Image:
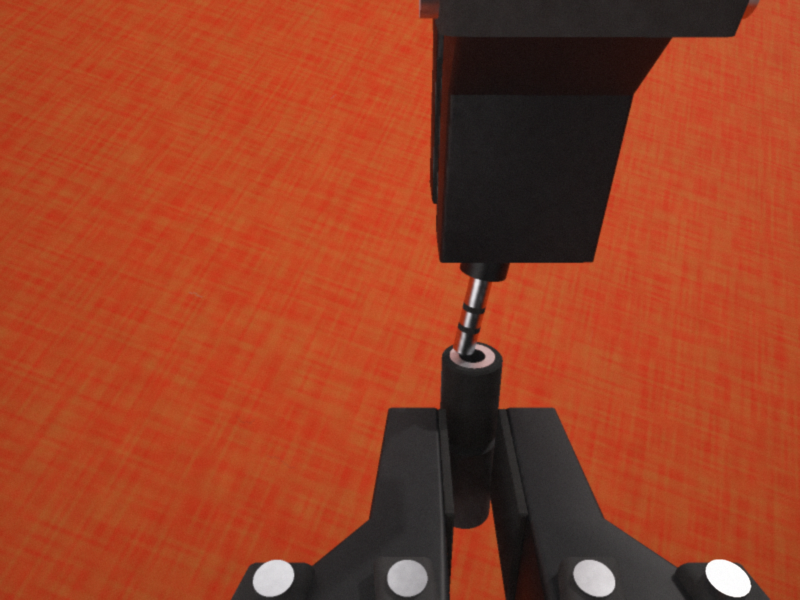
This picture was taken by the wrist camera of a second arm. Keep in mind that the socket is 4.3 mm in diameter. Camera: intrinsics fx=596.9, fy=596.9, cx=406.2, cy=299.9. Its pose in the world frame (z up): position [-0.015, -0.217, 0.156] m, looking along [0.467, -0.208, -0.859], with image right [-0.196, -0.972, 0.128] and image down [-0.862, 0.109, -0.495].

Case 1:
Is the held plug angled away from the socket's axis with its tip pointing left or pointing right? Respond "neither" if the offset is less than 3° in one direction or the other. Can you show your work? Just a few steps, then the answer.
Tip at [462, 351]
10 mm back along its center line: [476, 295]
If it were straight, that would be at [465, 296]
The difference has a component of 11.1 px right
At about 6.57 px/mm, that's 11.1 / 6.57 = 1.7 mm
Its tail end leans asin(1.7 / 10) = 10° that way, so its tip points left
Final answer: left

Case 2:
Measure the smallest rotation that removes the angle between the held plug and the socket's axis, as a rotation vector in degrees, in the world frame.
[-9, 0, 6]

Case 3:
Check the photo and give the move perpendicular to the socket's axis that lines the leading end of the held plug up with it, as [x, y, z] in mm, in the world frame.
[-0.3, -1.5, 0.2]

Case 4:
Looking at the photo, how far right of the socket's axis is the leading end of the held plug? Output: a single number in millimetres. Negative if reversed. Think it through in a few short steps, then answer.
Tip at [462, 351], socket at [472, 355]
Gap along the axis ≈ 0.7 mm
Pushed straight in, it lands at [462, 355]
Its miss has a component of 9.5 px left
Scale that way ≈ 6.25 px/mm
Offset = 9.5 / 6.25 = 1.5 mm
Final answer: -1.5

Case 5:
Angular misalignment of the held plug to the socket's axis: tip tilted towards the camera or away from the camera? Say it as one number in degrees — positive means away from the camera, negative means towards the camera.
-4

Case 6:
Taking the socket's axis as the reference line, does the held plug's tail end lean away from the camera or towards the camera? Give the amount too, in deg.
away, 4°
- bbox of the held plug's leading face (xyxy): [455, 348, 470, 355]
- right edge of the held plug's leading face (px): [470, 353]
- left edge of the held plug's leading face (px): [455, 350]
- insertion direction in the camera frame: [0.00, 0.89, 0.46]
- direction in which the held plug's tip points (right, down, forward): [-0.18, 0.89, 0.41]
